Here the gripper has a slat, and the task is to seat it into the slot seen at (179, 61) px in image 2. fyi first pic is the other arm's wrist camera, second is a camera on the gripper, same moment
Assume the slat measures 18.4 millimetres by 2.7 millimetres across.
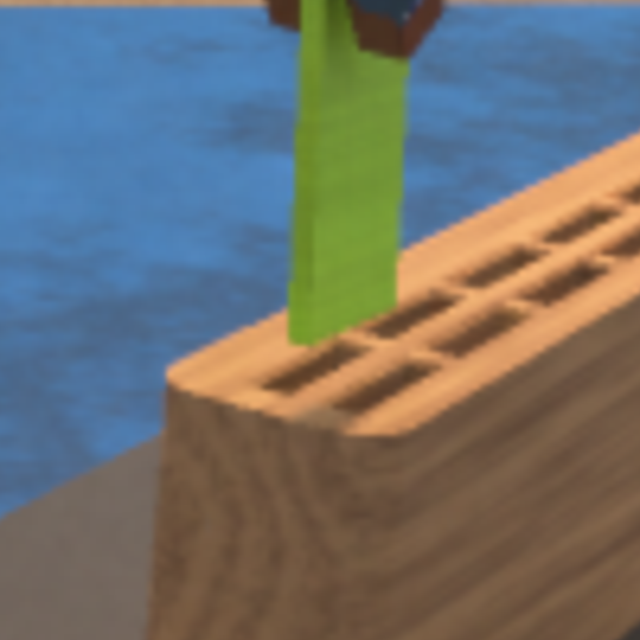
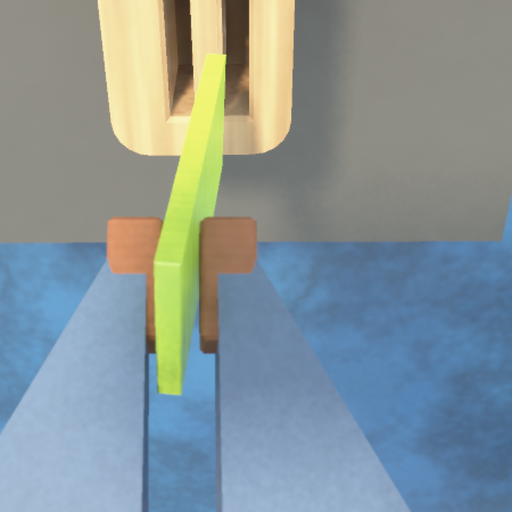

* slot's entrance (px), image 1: [311, 365]
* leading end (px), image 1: [342, 326]
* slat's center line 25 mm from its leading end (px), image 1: [353, 97]
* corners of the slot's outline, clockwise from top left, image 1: [252, 384], [336, 339], [369, 347], [285, 393]
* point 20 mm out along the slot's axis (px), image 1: [329, 191]
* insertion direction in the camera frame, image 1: [-0.05, 0.94, 0.34]
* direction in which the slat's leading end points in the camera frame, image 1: [-0.01, 0.95, 0.30]
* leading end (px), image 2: [214, 111]
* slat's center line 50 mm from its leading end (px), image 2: [168, 330]
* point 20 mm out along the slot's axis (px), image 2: [169, 123]
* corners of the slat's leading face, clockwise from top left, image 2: [207, 53], [226, 54], [222, 165], [204, 164]
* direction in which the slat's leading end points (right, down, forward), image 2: [0.13, -0.61, 0.79]
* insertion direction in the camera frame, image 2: [0.06, -0.61, 0.79]
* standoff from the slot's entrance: 7 mm
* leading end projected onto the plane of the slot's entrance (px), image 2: [216, 89]
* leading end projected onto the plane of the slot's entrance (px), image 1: [336, 389]
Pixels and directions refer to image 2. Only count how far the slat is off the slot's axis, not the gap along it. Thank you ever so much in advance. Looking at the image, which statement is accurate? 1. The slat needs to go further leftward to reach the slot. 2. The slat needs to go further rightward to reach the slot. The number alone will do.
1
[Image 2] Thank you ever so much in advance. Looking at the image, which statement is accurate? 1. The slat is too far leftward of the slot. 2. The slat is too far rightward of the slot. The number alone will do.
2
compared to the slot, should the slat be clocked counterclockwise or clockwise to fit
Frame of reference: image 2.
counterclockwise
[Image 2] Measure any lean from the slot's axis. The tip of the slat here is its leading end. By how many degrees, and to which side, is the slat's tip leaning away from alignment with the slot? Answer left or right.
3.7 degrees, right
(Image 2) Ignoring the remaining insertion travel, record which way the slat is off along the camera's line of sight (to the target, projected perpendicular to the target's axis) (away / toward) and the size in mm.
Away, 4 mm
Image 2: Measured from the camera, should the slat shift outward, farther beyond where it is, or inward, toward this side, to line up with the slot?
Inward
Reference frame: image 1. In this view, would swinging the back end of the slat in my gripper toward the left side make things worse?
Yes
